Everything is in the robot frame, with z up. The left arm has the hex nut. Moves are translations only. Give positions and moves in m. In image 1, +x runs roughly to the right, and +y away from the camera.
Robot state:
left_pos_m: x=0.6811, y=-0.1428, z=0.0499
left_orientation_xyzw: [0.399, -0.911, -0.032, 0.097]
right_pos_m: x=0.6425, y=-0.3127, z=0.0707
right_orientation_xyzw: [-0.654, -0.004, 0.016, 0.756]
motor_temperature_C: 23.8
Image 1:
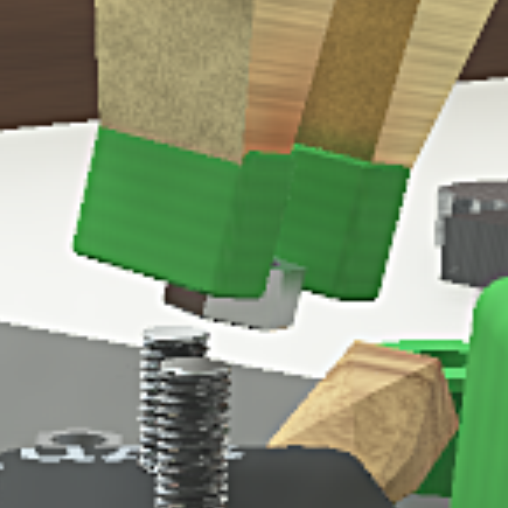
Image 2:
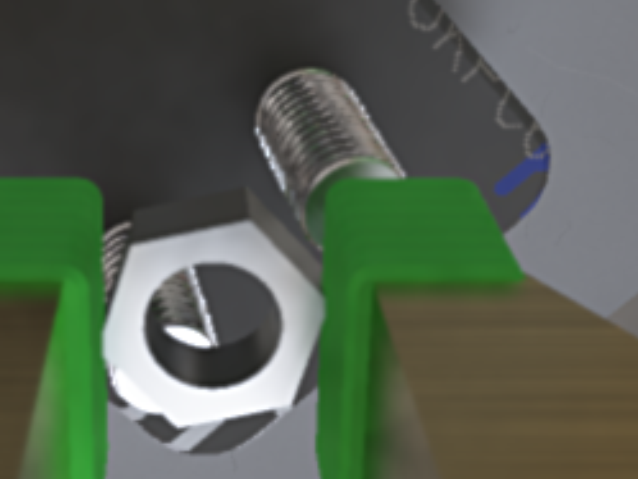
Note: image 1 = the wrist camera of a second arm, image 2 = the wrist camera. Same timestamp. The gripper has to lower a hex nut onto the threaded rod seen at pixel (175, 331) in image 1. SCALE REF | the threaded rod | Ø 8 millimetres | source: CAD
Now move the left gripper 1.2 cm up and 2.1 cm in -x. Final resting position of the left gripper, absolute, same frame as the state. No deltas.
x=0.6601, y=-0.1428, z=0.0619
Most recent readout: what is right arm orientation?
[-0.654, -0.004, 0.016, 0.756]
